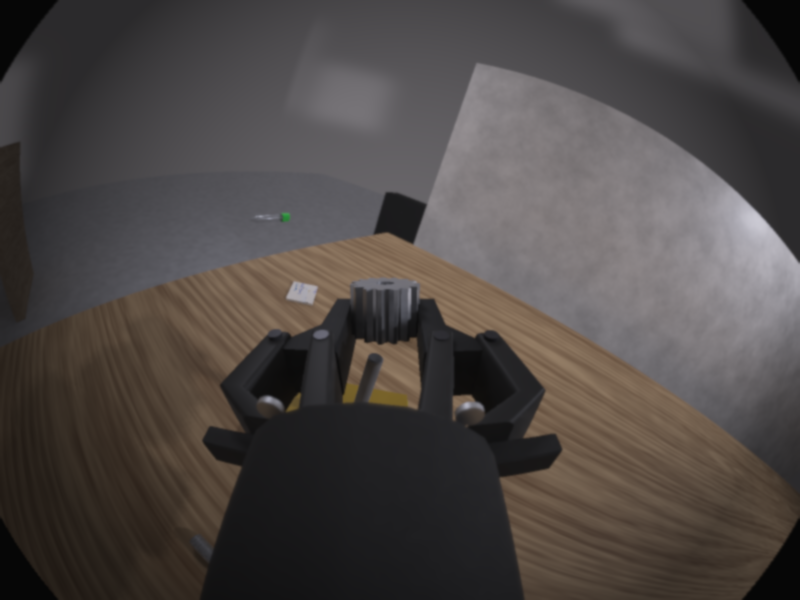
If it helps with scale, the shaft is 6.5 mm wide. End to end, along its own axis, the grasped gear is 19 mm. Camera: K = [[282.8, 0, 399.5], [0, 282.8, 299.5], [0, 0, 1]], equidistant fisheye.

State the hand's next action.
Swing the grasped gear's top 18 deg right and 13 deg to the near side, pivoting on its bottom. Then guide it straight on.
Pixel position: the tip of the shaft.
(376, 357)
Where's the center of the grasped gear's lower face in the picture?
(384, 332)
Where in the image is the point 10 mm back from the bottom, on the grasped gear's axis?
(384, 306)
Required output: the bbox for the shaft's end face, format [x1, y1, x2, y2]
[369, 352, 382, 362]
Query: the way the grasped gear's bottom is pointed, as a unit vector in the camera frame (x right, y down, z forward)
[-0.02, 0.97, 0.24]
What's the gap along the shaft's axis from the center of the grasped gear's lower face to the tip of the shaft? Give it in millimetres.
13 mm
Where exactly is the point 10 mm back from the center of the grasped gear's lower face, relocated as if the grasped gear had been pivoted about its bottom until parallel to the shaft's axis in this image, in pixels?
(392, 310)
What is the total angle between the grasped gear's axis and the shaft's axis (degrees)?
22
